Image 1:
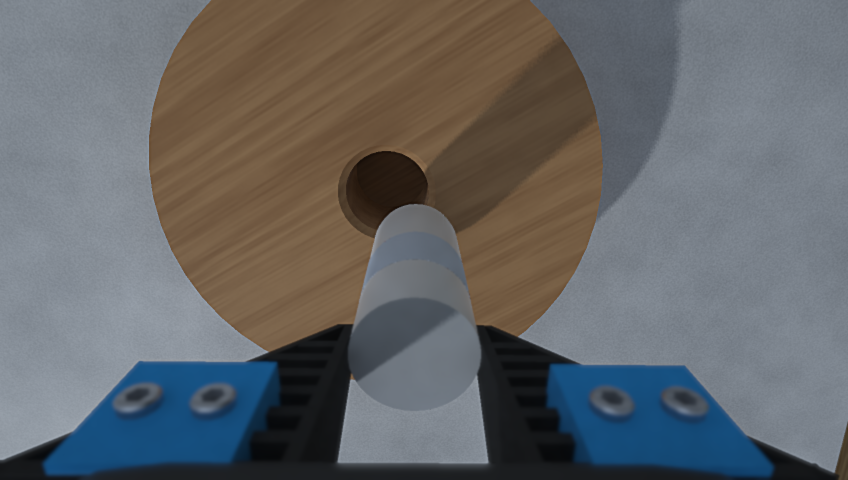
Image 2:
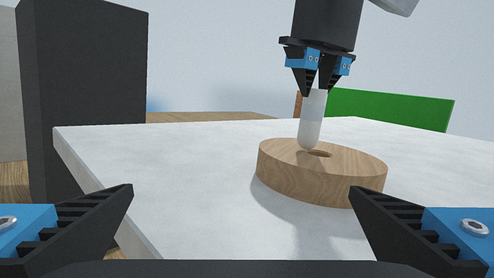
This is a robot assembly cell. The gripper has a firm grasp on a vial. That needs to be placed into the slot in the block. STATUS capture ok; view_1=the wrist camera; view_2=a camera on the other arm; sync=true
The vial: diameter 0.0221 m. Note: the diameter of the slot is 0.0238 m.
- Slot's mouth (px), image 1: (387, 194)
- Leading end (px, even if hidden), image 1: (416, 232)
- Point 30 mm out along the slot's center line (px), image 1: (378, 229)
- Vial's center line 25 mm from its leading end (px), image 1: (415, 267)
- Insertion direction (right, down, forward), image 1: [-0.01, -0.35, 0.94]
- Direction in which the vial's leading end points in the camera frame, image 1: [-0.01, -0.35, 0.94]
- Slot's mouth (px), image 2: (318, 153)
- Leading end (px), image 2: (305, 148)
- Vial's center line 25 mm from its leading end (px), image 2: (309, 125)
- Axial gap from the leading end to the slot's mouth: 2 mm
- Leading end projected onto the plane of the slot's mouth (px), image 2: (305, 150)
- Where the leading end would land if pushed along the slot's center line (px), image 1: (416, 229)
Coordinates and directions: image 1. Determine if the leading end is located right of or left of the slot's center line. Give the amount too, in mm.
9 mm right
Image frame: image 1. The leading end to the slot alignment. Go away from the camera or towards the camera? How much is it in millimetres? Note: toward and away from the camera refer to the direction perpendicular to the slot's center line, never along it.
10 mm towards
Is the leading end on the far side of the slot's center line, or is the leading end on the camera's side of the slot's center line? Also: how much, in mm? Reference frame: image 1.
10 mm to the far side
